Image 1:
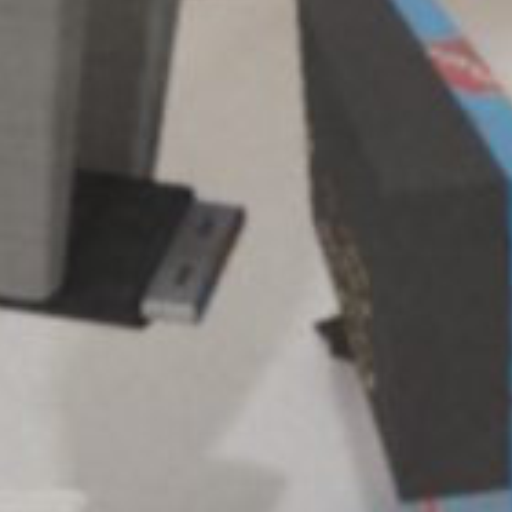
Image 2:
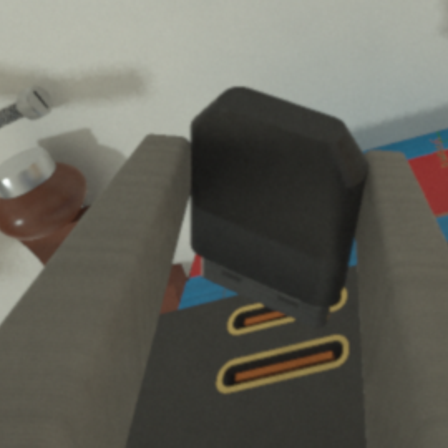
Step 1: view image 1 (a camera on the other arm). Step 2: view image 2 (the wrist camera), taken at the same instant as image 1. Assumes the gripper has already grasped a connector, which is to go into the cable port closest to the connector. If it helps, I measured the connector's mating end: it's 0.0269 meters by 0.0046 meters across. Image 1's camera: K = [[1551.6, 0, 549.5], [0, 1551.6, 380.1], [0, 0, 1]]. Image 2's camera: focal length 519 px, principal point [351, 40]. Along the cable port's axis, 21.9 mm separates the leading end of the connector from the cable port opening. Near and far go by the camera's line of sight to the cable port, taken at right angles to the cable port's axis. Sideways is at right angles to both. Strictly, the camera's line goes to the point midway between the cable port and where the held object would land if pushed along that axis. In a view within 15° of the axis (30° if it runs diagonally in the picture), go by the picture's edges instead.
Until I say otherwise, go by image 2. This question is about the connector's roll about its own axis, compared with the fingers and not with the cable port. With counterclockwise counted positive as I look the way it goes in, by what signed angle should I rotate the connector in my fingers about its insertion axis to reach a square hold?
24°
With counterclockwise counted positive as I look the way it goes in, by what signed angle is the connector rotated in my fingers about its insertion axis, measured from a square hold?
-24°
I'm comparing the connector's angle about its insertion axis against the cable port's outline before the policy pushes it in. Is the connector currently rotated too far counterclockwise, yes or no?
No.
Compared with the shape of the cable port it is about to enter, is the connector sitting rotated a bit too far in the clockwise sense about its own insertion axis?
Yes
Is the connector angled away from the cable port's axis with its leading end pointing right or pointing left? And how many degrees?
Left, 19°
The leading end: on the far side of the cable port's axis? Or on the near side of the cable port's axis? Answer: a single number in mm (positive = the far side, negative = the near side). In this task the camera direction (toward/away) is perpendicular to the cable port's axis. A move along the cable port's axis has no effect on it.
-3.1
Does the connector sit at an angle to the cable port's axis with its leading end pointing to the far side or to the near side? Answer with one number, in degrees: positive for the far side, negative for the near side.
16
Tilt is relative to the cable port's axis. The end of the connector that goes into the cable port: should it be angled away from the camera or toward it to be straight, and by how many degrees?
Toward the camera, 16°
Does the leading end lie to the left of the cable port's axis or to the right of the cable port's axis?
Right
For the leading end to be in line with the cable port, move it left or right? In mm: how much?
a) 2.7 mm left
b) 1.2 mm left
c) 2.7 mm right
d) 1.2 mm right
a
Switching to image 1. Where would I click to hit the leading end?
[221, 264]
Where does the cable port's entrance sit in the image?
[354, 269]
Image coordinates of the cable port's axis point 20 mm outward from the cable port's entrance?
[235, 280]
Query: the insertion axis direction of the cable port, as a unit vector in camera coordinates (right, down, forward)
[0.97, -0.11, 0.22]
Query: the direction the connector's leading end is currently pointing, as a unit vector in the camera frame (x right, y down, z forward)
[0.98, 0.15, -0.11]
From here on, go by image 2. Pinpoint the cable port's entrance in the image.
[282, 363]
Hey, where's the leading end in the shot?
[263, 293]
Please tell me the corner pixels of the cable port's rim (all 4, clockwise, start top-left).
[224, 366], [343, 338], [343, 360], [220, 389]
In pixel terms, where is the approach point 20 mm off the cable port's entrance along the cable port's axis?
[249, 299]
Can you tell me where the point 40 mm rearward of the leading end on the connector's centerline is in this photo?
[279, 127]
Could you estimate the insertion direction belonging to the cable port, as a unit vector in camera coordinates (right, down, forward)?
[0.28, 0.88, 0.39]
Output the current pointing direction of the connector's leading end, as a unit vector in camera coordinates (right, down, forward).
[-0.14, 0.88, 0.45]
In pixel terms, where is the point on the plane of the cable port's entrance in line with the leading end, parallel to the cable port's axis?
[299, 366]
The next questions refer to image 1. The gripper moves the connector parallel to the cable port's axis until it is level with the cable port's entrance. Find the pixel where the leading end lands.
[351, 252]
